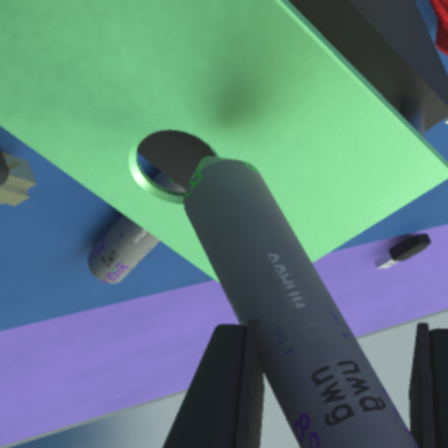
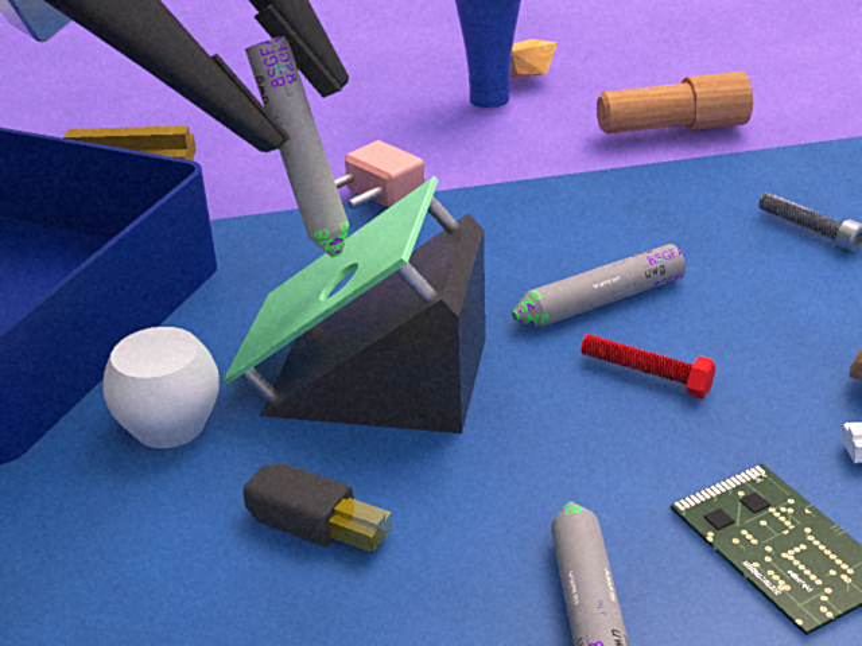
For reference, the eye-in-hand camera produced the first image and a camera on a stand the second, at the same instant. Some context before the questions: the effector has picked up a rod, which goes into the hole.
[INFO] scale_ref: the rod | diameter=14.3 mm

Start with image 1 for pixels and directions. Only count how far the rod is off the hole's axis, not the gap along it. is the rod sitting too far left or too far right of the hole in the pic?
too far right

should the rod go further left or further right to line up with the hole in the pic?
further left

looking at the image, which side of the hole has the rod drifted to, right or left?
right

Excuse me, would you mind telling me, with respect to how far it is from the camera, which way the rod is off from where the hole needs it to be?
Too near the camera

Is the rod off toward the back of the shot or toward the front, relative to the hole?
Toward the front

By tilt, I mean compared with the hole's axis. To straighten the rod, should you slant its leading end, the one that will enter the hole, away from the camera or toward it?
toward

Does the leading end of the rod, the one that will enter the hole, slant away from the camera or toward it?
away

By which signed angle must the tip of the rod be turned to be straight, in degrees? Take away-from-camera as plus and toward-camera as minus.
-9°

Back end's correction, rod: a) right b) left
b

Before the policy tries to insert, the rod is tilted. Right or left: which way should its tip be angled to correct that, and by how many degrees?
Right, 25 degrees
